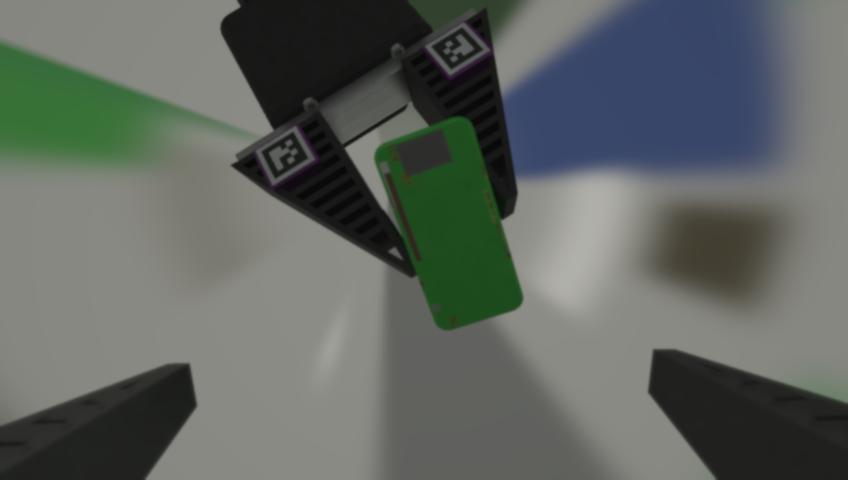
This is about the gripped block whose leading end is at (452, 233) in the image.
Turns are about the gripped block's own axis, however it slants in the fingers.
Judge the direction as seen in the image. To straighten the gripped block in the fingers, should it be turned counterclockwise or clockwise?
Counterclockwise
